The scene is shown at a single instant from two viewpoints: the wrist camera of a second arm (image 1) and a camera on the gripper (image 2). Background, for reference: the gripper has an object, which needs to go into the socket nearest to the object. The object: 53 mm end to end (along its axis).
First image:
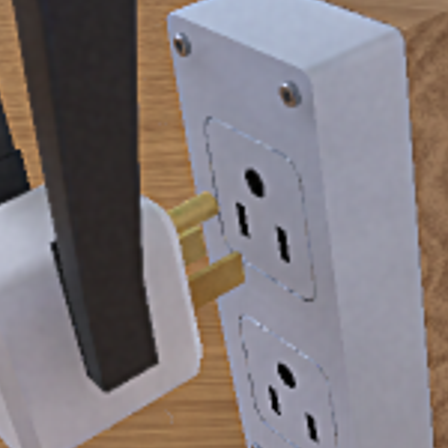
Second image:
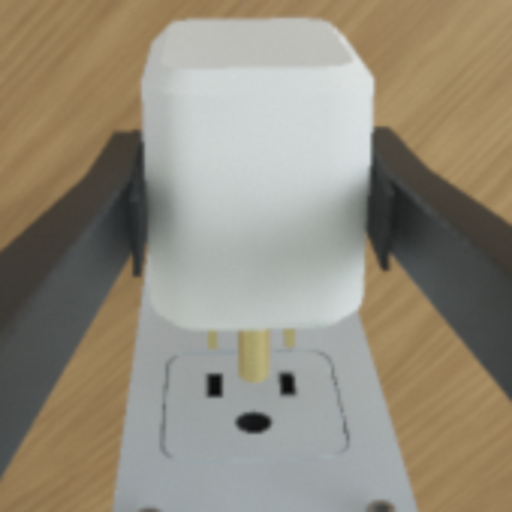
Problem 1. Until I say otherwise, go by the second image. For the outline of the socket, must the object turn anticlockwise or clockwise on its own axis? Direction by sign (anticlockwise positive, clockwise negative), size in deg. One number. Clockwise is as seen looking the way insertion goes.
0
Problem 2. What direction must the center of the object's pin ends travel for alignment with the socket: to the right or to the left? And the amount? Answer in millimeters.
0.1 mm right
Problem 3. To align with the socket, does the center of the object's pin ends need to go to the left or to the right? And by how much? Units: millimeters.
0.1 mm right
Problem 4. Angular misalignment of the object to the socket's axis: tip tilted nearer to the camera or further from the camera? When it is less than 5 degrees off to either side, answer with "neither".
neither
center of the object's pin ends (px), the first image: [217, 229]
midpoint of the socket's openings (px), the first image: [259, 209]
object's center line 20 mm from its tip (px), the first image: [127, 277]
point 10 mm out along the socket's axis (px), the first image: [216, 232]
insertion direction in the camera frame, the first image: [0.70, -0.40, 0.59]
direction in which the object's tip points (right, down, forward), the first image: [0.70, -0.40, 0.59]
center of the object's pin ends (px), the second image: [252, 356]
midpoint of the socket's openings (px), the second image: [252, 401]
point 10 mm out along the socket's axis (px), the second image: [252, 353]
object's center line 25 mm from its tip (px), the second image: [253, 218]
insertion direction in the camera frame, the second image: [0.01, 0.97, 0.24]
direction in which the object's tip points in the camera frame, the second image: [0.01, 0.97, 0.24]
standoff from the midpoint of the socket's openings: 9.7 mm
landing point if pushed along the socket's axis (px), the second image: [251, 403]
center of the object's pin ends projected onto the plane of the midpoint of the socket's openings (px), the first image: [259, 207]
